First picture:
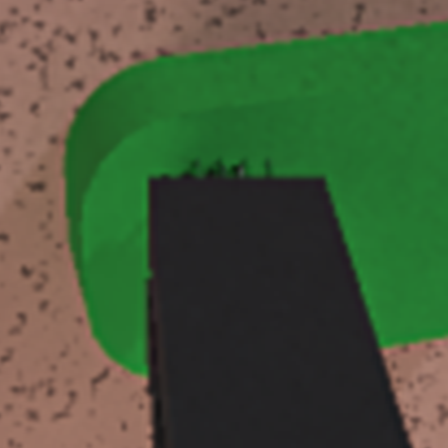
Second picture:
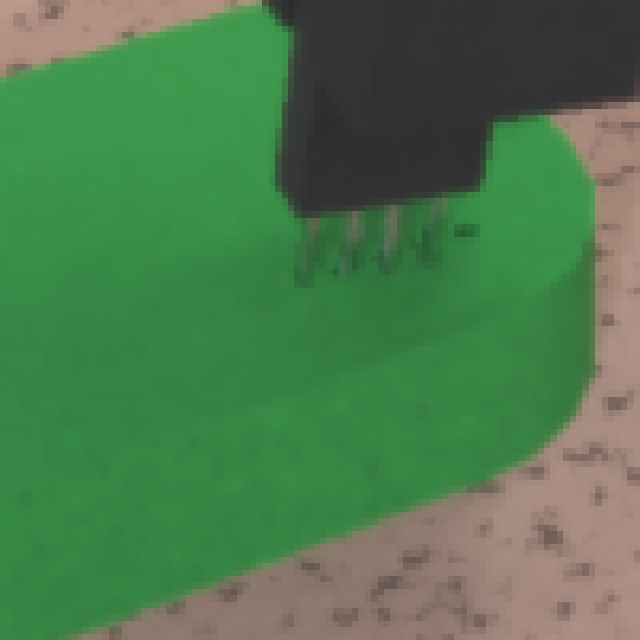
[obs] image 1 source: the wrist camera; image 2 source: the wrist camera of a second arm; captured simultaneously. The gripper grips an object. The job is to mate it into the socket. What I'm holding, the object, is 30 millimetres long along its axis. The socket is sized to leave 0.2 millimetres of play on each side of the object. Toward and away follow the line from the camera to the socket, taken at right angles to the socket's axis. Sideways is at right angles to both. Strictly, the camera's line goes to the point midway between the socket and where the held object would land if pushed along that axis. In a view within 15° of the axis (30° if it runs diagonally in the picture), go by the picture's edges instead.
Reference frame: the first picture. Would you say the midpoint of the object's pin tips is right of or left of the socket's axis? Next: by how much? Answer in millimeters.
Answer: 3.7 mm right
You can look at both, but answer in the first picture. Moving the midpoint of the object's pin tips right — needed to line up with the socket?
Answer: No
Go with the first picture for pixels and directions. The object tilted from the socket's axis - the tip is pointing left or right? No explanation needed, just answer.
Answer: Right
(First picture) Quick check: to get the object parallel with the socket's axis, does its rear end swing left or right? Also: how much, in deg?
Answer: 9 degrees right
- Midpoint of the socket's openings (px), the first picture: (199, 176)
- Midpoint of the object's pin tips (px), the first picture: (231, 162)
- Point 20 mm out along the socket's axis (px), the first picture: (256, 303)
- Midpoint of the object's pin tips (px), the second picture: (365, 272)
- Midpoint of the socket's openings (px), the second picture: (405, 248)
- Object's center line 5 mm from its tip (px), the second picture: (376, 199)
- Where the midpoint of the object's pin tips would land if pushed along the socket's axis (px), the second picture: (366, 284)
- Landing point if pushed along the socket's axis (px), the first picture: (229, 158)
